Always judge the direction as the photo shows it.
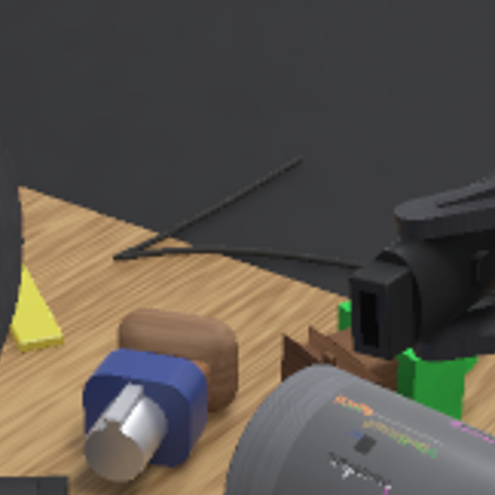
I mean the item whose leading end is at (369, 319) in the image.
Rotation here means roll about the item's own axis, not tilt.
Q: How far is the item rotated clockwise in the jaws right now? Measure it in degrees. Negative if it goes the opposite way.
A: 4.4
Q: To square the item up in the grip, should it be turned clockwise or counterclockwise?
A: counterclockwise
